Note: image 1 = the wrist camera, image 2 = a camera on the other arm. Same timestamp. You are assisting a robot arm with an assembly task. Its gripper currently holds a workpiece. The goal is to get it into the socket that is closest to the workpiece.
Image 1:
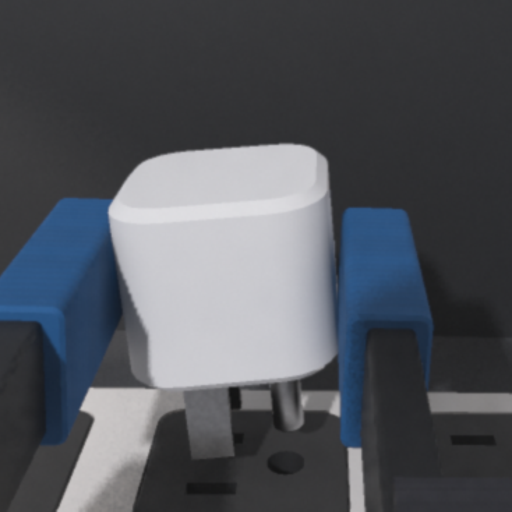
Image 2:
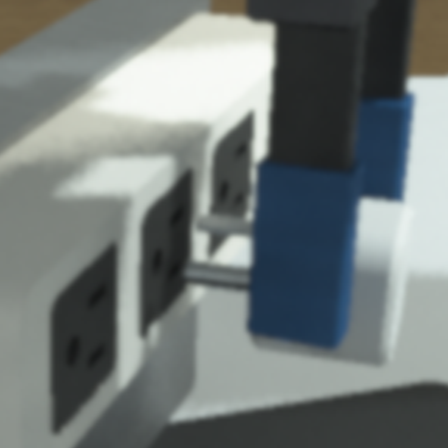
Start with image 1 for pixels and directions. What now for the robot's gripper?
Tilt the workpiece's rear end 7.0° right, pivoting on its leading end. Move the workpiece 0.5 mm towards the camera. Then slide it straight in.
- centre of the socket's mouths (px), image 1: [248, 462]
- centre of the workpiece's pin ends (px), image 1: [251, 429]
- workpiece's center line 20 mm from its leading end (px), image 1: [238, 313]
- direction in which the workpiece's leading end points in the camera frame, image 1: [0.06, 0.96, 0.26]
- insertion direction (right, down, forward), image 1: [-0.07, 0.96, 0.25]
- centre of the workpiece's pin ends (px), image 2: [192, 259]
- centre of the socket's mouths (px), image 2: [167, 252]
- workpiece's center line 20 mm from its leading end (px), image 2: [287, 271]
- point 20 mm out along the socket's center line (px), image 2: [258, 268]
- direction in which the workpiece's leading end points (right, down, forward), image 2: [-0.93, -0.14, 0.34]
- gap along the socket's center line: 5.7 mm
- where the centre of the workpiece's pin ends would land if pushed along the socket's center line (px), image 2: [166, 255]
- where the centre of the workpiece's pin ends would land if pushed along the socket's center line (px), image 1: [250, 460]
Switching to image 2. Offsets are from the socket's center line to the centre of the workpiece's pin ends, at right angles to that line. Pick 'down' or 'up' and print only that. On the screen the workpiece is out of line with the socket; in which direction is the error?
down
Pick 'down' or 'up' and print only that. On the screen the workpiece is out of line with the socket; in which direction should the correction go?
up
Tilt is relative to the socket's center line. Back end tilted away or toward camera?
away
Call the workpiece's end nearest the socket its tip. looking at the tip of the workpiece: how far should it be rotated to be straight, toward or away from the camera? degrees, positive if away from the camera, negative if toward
+6.4°
